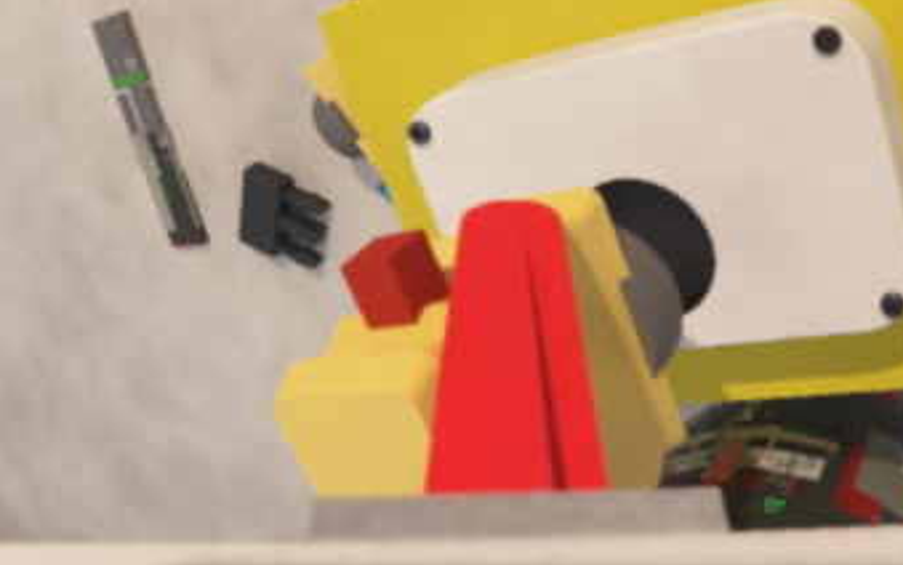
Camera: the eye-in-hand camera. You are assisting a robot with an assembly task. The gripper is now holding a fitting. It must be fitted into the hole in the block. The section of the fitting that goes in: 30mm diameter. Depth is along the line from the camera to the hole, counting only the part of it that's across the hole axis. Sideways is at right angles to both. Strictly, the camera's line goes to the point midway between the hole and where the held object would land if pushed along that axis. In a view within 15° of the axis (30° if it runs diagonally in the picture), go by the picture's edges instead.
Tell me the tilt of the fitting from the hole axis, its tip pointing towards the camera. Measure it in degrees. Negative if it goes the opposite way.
3
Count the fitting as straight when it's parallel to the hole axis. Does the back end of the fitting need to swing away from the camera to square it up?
No
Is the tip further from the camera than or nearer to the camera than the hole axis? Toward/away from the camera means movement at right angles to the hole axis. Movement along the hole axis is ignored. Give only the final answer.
nearer
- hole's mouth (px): (639, 252)
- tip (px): (600, 298)
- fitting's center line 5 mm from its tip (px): (587, 313)
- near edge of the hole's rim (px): (683, 198)
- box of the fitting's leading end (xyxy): [522, 219, 682, 371]
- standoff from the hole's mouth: 29.9 mm
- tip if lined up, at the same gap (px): (575, 329)
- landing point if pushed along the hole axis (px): (662, 223)
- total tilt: 3°
